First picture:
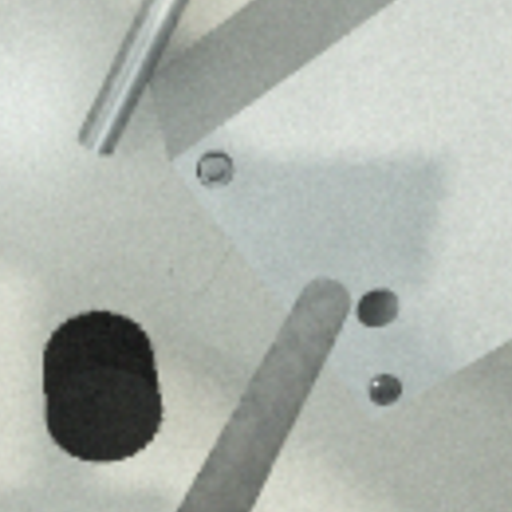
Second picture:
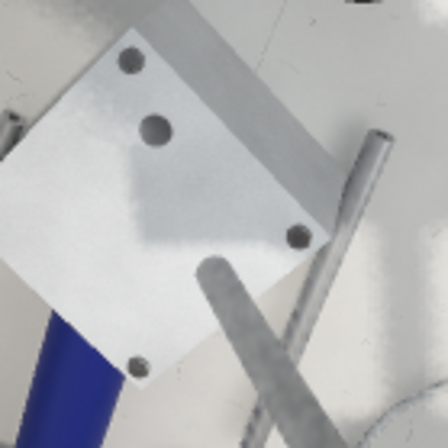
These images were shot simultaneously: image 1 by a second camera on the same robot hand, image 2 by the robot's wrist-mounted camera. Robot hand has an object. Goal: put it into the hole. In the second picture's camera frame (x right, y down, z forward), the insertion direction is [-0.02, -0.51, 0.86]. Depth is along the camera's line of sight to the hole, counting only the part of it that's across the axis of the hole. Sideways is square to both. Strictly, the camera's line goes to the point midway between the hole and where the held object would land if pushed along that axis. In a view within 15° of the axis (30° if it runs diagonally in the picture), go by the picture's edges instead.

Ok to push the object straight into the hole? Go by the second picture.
Not yet. Tilt the object's rear end 20° left and 16° away from the camera, pivoting on its tip. Move the object 26.9 mm left and 5.3 mm towards the camera. Then push it straight in.
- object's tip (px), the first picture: (326, 300)
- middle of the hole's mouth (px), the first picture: (378, 308)
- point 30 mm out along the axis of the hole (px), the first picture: (422, 398)
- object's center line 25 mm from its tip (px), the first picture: (281, 383)
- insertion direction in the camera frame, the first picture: [-0.02, -0.54, 0.84]
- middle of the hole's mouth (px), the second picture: (155, 130)
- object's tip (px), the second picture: (213, 272)
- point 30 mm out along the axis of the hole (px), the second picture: (117, 179)
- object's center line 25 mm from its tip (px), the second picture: (245, 327)
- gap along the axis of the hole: 33.3 mm
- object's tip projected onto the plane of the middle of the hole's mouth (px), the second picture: (242, 208)
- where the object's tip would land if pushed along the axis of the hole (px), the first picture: (286, 207)
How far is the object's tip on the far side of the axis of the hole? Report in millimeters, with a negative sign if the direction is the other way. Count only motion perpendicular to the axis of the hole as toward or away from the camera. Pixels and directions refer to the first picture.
-26.5
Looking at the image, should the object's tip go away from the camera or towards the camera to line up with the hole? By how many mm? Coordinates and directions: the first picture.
26.5 mm away
